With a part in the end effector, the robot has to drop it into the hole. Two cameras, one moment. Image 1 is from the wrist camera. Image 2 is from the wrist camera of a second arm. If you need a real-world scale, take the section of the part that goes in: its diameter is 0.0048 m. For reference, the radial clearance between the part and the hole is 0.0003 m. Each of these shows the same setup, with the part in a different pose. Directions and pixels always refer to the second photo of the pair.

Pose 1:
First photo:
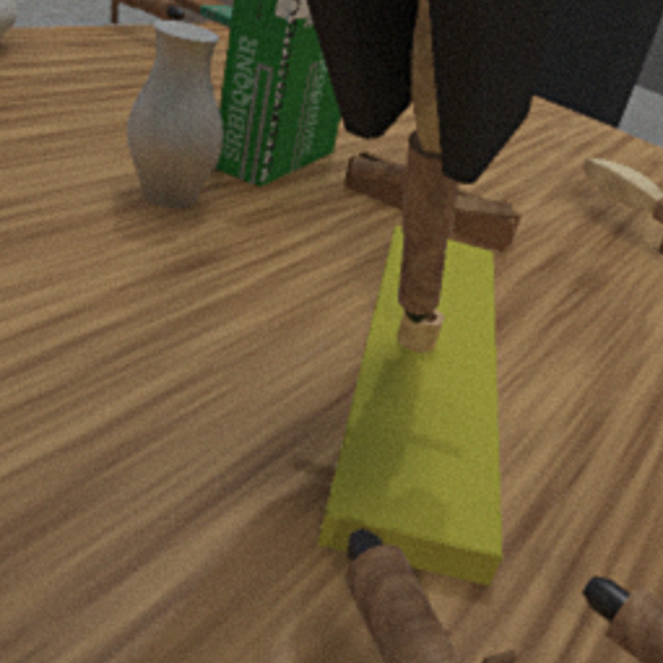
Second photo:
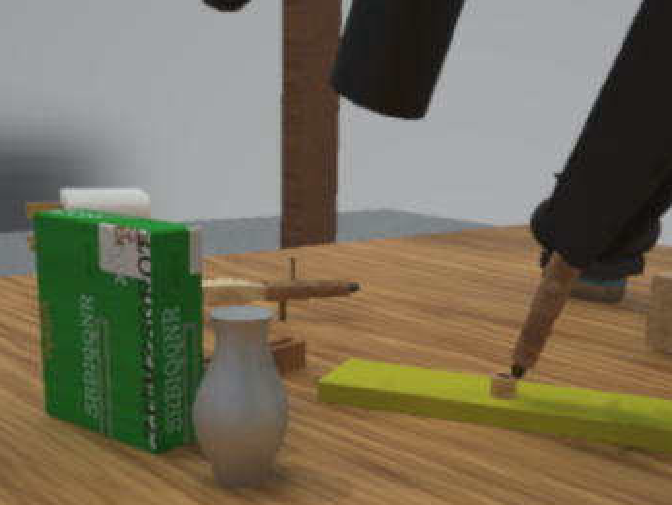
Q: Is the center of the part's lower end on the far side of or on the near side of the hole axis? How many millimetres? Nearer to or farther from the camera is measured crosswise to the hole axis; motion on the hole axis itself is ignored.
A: Near side, 2.1 mm
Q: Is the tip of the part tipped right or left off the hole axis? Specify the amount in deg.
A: Left, 17.3°
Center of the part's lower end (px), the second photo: (515, 376)

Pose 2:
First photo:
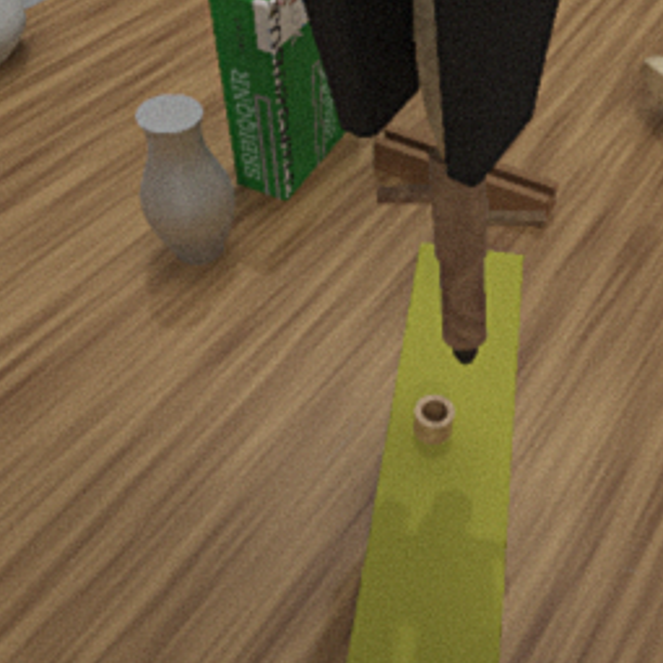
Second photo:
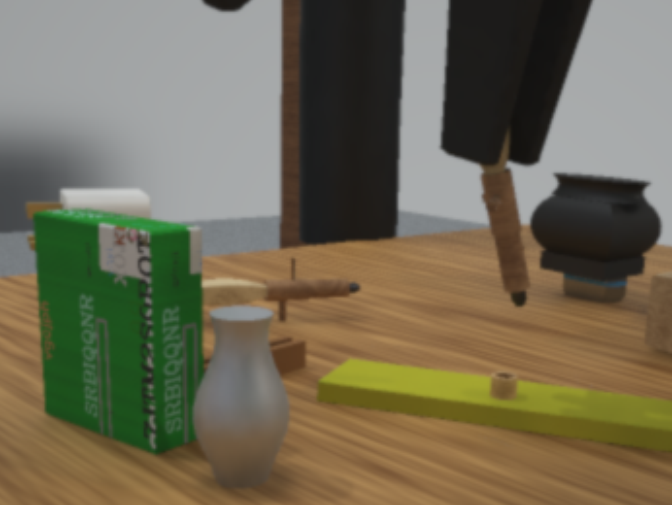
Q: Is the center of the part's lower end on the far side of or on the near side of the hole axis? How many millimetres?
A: Far side, 4.1 mm
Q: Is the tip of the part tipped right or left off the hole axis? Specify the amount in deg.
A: Right, 14.2°
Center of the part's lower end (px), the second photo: (520, 305)

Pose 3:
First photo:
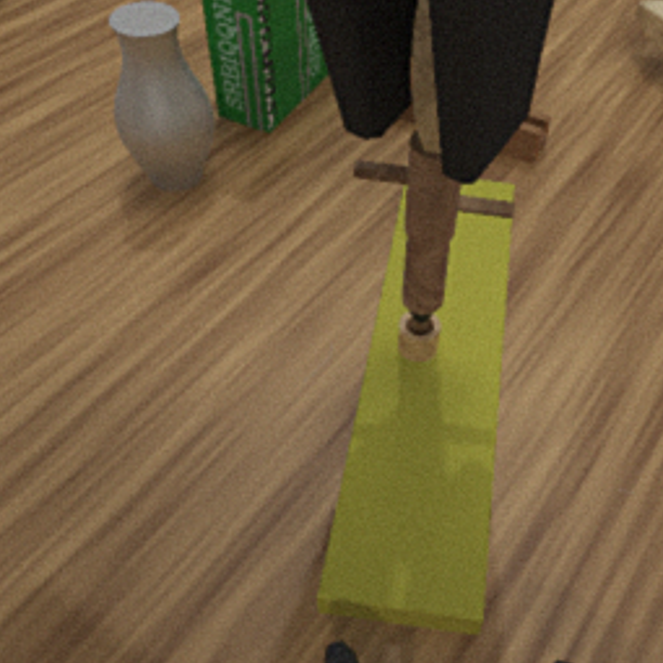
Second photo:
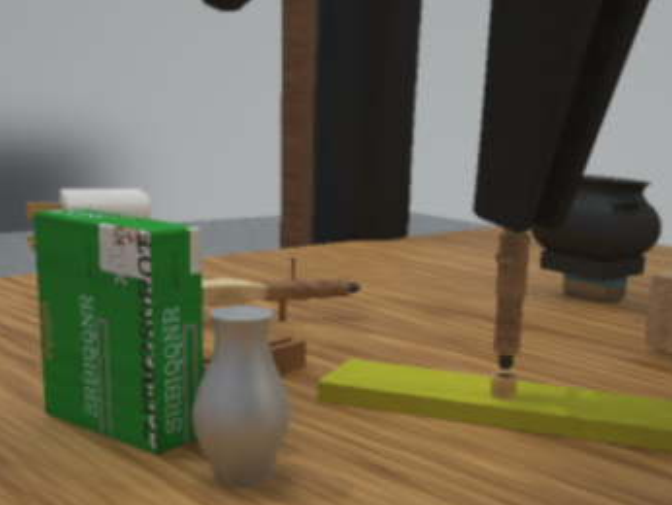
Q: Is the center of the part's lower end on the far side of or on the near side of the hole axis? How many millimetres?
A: 0.0 mm
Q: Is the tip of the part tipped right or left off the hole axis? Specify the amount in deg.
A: 0.0°
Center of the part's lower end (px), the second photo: (505, 369)

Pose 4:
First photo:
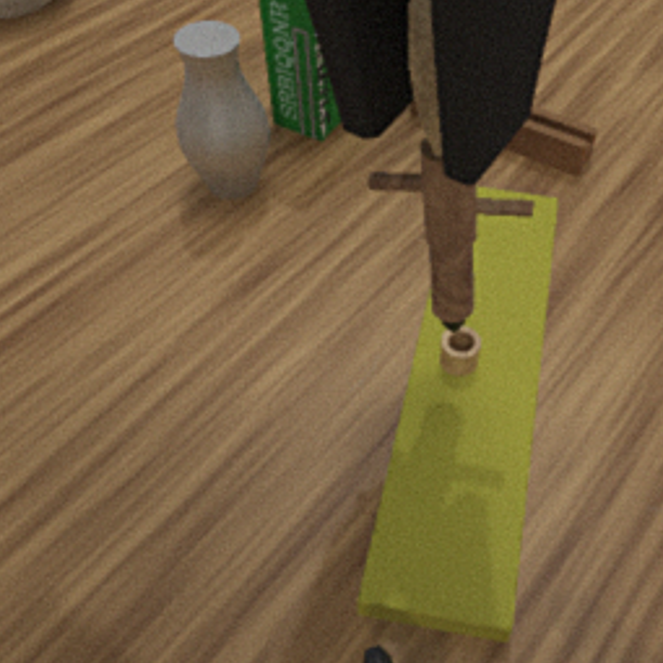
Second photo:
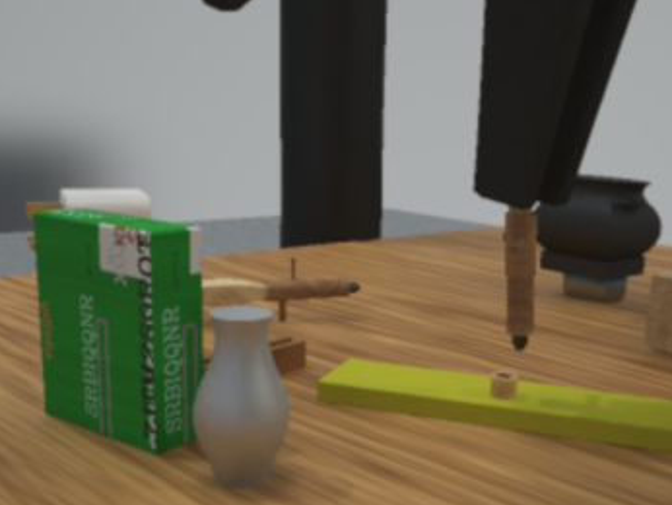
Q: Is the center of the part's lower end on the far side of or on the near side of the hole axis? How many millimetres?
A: Near side, 2.4 mm
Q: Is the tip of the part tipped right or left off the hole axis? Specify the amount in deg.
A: Right, 3.8°
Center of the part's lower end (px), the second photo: (519, 348)

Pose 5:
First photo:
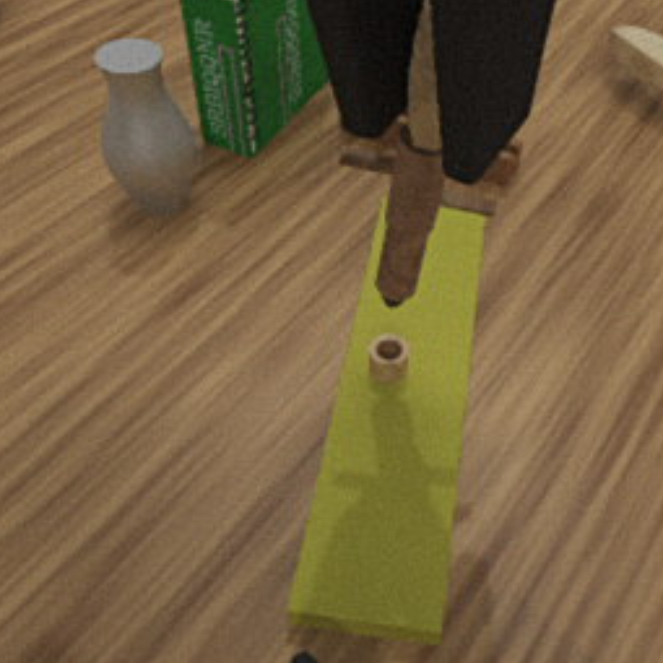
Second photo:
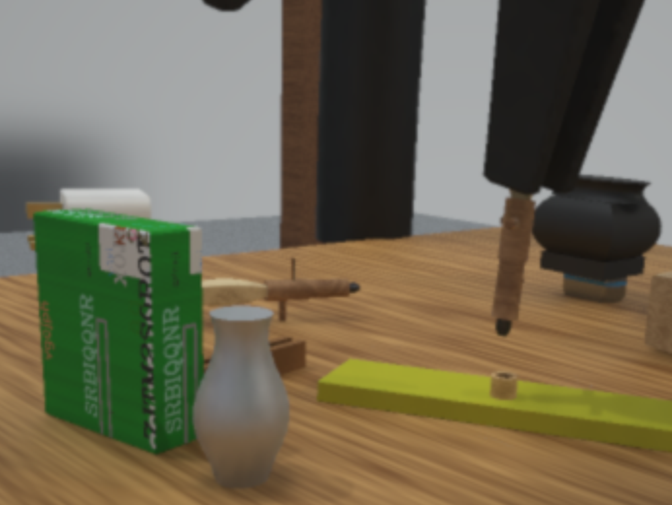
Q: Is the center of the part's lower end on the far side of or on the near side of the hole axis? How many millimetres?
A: Far side, 0.1 mm
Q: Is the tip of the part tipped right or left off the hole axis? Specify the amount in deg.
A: Left, 3.7°
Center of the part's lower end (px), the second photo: (502, 335)

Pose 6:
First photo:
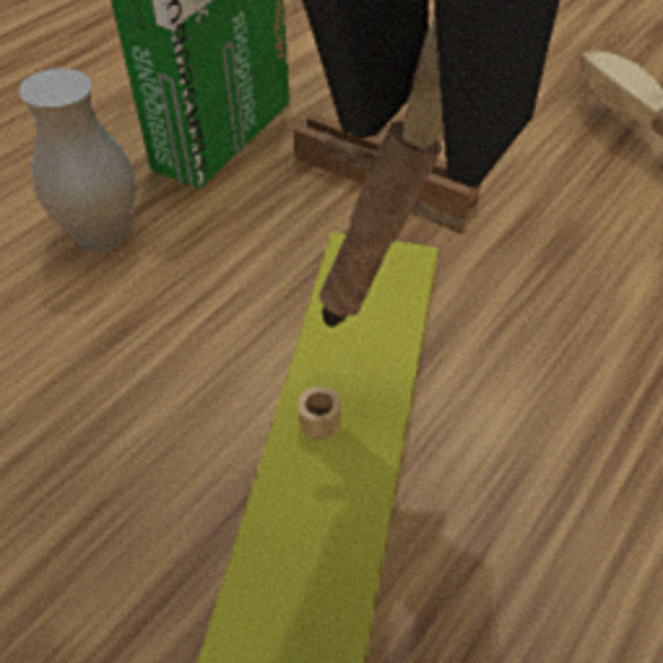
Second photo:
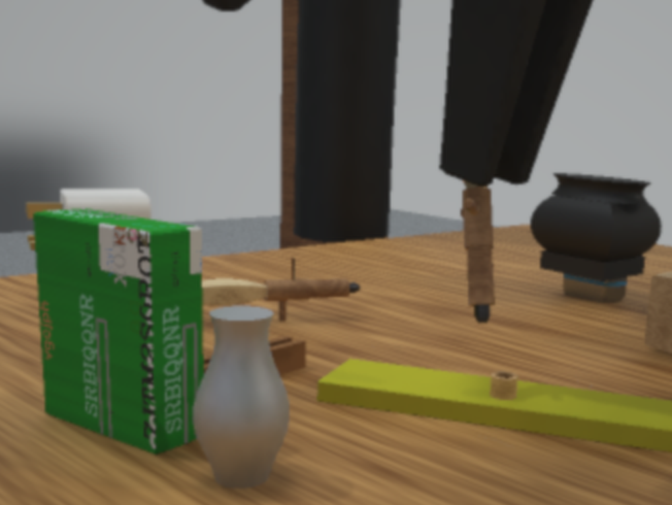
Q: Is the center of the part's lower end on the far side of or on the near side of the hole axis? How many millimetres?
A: Far side, 2.3 mm
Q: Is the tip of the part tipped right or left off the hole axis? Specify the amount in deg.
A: Right, 6.7°
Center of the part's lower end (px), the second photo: (482, 322)
